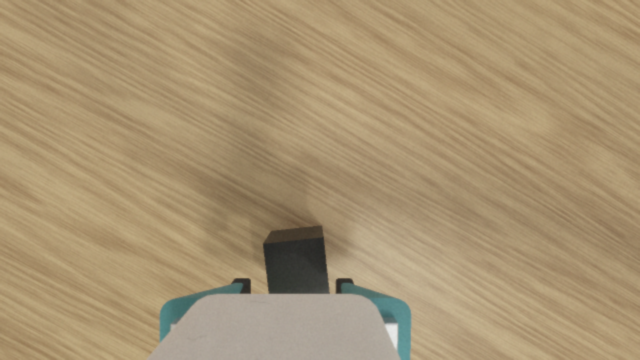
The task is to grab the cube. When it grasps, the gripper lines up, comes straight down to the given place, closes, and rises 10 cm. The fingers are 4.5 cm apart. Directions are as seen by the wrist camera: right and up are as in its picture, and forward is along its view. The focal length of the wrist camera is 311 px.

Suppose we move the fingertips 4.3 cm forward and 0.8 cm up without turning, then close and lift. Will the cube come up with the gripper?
Yes

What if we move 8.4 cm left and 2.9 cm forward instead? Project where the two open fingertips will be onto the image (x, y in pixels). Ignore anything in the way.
(127, 275) and (199, 275)

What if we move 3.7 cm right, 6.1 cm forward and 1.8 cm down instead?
(320, 286) and (382, 286)
